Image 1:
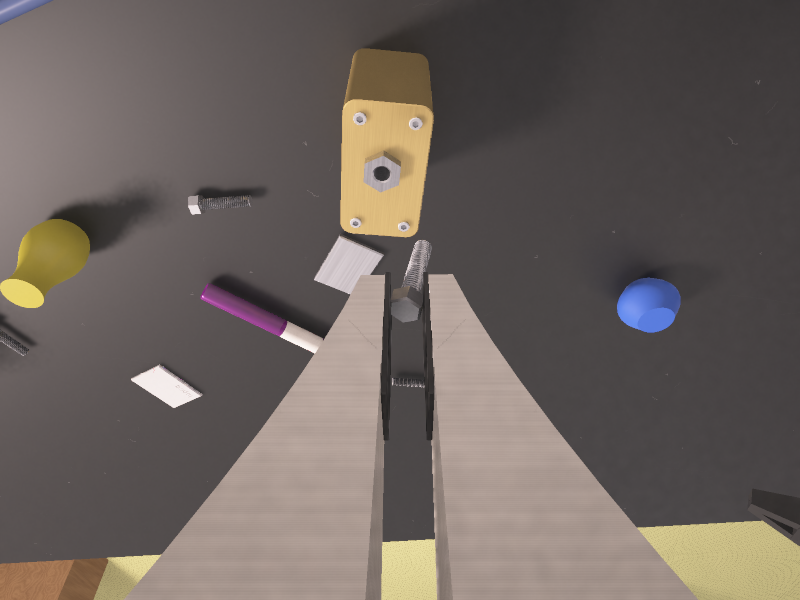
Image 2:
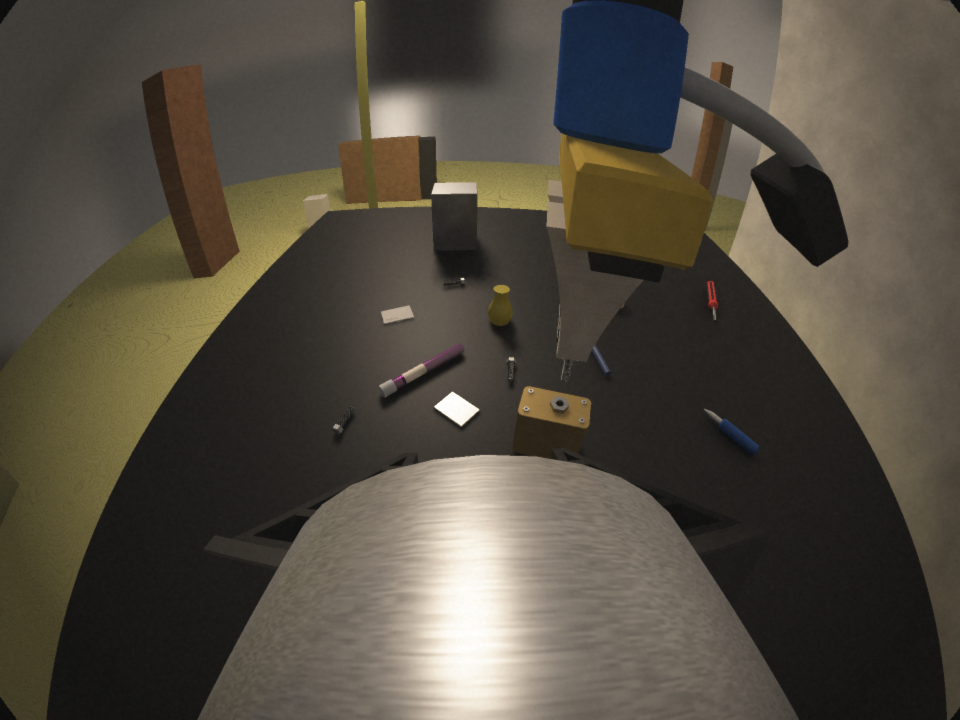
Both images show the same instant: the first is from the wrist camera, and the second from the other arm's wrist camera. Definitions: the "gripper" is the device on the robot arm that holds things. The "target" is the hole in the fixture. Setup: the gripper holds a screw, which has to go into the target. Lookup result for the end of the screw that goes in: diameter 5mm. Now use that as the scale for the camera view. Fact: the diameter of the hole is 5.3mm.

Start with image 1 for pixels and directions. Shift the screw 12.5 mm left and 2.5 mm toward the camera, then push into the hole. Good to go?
Not yet. Tilt the screw's tail end 12° right, pivoting on its tip. Then make that move, and guide it straight in.
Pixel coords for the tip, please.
(423, 246)
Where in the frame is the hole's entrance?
(381, 174)
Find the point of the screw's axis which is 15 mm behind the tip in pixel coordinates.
(413, 280)
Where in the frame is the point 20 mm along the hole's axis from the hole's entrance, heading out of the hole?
(380, 209)
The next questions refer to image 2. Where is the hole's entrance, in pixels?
(559, 403)
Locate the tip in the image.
(564, 379)
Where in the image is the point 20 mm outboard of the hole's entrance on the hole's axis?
(565, 382)
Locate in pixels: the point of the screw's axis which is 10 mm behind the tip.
(567, 365)
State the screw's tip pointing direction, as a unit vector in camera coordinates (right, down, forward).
[-0.06, 0.85, 0.52]
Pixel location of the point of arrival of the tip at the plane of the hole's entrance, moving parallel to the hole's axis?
(555, 416)
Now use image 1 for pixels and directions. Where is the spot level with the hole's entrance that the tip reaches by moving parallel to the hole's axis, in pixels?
(420, 181)
